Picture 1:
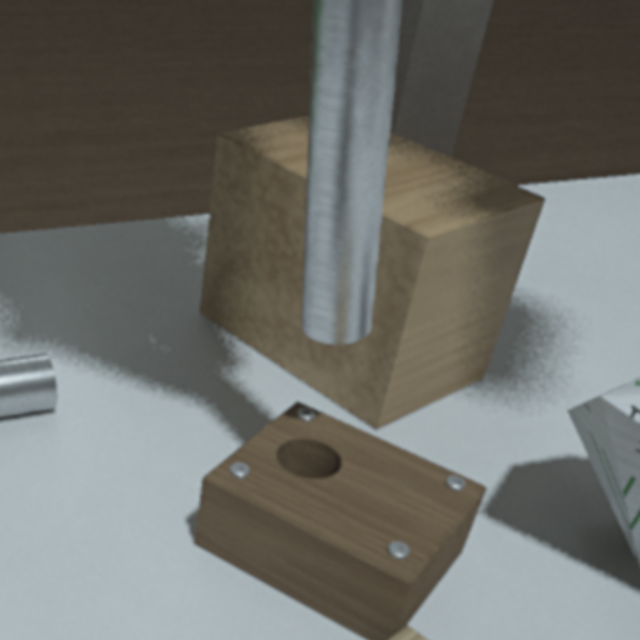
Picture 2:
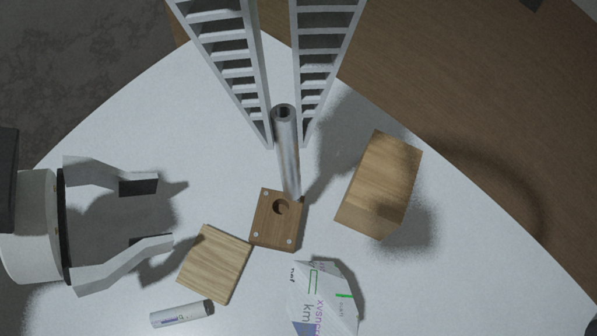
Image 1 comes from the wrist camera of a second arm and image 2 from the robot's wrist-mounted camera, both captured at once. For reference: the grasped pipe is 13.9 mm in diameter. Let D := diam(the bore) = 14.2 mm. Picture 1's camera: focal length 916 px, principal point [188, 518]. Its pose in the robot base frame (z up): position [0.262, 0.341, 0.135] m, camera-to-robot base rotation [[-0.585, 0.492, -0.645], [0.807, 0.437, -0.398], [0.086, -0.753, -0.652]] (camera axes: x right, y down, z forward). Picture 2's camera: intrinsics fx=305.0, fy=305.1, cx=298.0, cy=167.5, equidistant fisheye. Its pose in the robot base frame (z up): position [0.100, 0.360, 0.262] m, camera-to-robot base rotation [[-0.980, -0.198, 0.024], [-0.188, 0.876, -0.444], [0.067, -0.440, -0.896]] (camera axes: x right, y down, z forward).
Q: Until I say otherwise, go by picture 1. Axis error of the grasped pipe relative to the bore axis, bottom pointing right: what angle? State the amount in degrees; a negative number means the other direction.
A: +7

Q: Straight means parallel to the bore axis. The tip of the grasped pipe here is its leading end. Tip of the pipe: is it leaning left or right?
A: Right.

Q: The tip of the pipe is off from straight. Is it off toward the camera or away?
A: away

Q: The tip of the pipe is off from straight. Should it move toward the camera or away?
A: toward

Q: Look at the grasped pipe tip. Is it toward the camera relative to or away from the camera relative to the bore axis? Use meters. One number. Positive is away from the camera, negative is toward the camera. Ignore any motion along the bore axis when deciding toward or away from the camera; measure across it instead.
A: +0.009
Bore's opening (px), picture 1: [309, 458]
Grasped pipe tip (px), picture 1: [336, 325]
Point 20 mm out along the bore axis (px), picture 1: [326, 378]
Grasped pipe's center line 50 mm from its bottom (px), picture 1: [353, 60]
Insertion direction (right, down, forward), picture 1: [-0.09, 0.75, 0.65]
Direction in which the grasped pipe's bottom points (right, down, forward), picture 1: [0.06, 0.72, 0.69]
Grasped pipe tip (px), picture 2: [292, 192]
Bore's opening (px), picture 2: [280, 206]
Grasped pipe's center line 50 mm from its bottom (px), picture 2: [288, 154]
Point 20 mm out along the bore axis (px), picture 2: [281, 198]
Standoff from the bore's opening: 0.027 m
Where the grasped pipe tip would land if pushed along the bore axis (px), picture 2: [291, 204]
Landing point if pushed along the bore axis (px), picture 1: [312, 434]
